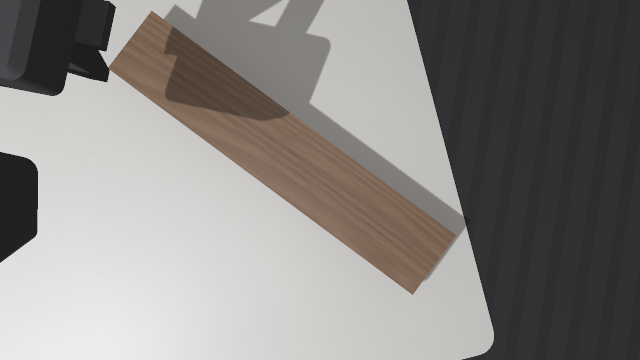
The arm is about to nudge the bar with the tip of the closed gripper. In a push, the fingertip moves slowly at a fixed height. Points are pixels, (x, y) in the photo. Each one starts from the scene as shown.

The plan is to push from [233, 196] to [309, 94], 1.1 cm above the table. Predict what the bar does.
It slides, and turns clockwise by about 25° (seen from above).

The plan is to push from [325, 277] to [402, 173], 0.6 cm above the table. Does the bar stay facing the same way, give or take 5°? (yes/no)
no

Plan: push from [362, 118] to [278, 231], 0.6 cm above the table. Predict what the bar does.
It slides, and turns clockwise by about 30° (seen from above).

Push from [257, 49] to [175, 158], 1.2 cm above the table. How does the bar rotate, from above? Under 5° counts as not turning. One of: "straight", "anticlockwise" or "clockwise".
anticlockwise

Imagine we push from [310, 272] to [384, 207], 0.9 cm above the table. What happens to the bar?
It slides, and turns counterclockwise by about 15° (seen from above).

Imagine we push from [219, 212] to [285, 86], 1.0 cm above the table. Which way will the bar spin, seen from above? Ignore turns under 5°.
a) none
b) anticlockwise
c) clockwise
c

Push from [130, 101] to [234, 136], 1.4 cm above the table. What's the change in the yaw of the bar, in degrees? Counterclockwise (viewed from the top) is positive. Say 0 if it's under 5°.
-9

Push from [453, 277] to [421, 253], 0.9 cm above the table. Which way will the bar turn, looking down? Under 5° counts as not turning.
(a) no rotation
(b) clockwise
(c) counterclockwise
a

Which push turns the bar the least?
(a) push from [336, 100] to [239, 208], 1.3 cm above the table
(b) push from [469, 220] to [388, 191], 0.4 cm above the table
(b)
